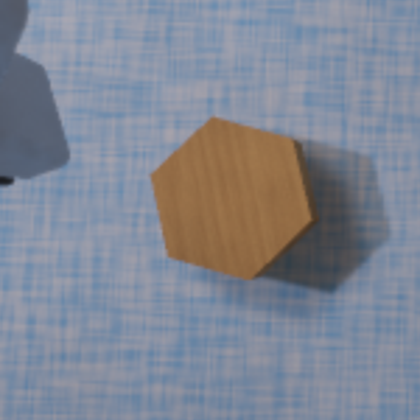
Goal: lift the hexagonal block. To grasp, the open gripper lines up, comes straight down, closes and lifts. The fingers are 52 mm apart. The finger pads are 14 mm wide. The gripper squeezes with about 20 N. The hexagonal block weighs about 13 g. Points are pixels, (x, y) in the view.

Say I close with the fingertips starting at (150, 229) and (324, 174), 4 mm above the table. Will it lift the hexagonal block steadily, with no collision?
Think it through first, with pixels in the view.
Way in: clear.
The fingers overlap it by 11 mm from their tips.
Width at the pads: 40 mm
Once gripped, the pads press on it head-on.
Weight: about 13 g
Center of mass: (237, 198), 1 mm horizontally from the middle of where it's gripped
The pads can hold that.
Answer: Yes
